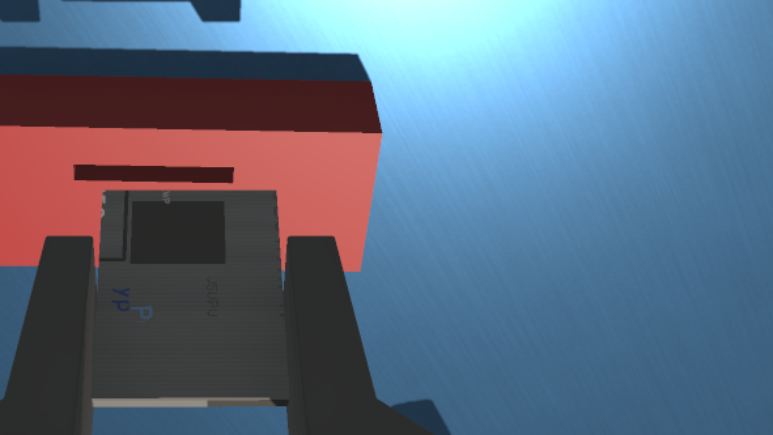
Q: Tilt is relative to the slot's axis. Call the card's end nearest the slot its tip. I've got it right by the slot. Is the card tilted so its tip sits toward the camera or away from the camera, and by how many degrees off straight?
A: Tip toward the camera, 12.9°

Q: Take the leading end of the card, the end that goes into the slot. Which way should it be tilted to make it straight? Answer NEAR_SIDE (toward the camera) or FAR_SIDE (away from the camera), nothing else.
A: FAR_SIDE

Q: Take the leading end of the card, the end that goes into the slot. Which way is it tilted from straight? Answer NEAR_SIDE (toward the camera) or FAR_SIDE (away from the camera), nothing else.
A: NEAR_SIDE

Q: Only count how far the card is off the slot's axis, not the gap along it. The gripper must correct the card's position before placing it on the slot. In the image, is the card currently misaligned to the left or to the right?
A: To the right

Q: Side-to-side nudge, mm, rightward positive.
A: -5.3 mm

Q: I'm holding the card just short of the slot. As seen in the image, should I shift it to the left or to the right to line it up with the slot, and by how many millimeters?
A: To the left, 5.3 mm

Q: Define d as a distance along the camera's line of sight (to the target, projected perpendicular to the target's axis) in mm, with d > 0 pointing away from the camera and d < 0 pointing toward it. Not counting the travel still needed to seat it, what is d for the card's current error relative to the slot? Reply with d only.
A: -11.4

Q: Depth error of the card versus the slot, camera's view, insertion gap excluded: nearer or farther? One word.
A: nearer

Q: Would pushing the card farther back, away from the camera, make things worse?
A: No
